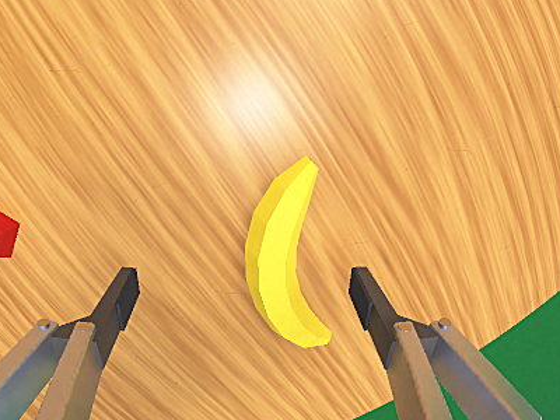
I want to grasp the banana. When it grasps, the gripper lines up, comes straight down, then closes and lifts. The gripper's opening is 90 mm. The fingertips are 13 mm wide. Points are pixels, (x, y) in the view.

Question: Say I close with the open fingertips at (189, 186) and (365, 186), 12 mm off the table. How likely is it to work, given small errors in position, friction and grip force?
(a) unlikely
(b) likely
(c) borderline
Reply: c
